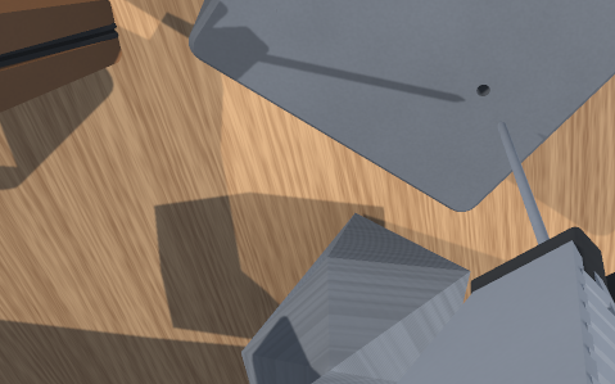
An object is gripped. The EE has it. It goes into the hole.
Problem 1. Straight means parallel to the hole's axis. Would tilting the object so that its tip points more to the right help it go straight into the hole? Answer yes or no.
yes
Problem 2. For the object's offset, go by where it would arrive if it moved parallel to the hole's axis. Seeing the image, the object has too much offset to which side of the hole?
The right
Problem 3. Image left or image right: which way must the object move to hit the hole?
Image left
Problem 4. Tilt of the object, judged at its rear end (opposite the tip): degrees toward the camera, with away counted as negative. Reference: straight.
12°
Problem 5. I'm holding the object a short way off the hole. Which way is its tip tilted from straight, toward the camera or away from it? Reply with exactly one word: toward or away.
away
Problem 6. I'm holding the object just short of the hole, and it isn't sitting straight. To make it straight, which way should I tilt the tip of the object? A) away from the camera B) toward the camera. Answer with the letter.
B
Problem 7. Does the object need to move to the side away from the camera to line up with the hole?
No
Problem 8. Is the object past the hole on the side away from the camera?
Yes
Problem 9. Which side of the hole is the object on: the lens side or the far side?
the far side
